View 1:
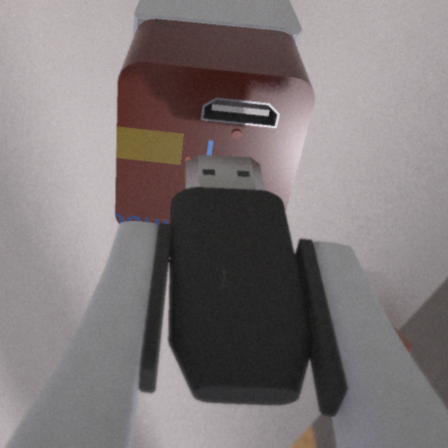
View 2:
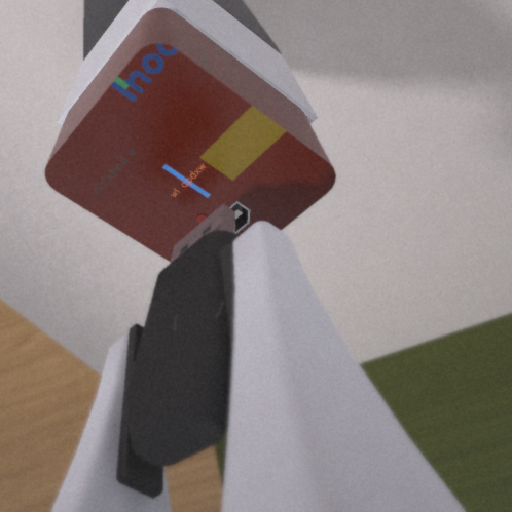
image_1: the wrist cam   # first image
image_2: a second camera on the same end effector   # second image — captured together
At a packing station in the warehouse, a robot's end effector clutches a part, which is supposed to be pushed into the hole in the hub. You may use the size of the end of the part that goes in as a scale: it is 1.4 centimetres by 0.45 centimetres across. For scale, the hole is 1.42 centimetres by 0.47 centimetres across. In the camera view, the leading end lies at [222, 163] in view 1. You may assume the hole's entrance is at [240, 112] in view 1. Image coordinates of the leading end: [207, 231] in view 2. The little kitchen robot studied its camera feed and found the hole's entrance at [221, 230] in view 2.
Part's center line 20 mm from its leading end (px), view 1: [232, 262]
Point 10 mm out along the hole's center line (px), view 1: [243, 143]
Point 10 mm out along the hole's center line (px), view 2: [226, 267]
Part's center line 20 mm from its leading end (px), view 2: [193, 319]
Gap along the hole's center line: 7.7 mm
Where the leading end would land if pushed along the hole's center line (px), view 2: [204, 205]
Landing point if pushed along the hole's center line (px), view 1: [222, 138]
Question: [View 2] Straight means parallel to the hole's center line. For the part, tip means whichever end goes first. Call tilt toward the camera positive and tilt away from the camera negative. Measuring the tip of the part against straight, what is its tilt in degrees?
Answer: -3.3°
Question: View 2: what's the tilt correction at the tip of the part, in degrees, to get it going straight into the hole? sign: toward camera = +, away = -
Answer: +3.3°
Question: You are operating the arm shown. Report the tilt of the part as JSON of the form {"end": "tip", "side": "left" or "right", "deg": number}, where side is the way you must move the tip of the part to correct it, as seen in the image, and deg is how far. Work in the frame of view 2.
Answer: {"end": "tip", "side": "left", "deg": 9.3}
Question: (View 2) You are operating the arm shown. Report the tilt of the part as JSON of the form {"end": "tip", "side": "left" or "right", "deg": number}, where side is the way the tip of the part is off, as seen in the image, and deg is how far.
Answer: {"end": "tip", "side": "right", "deg": 9.3}
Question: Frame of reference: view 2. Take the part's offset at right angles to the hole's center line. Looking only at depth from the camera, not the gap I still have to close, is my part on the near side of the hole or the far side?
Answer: It's on the near side.
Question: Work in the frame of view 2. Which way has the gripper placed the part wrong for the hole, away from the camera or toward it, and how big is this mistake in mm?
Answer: Toward the camera, 6.8 mm.
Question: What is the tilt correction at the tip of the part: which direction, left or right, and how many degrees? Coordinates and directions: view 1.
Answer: Right, 2.8°
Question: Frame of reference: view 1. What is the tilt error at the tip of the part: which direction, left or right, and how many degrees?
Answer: Left, 2.8°
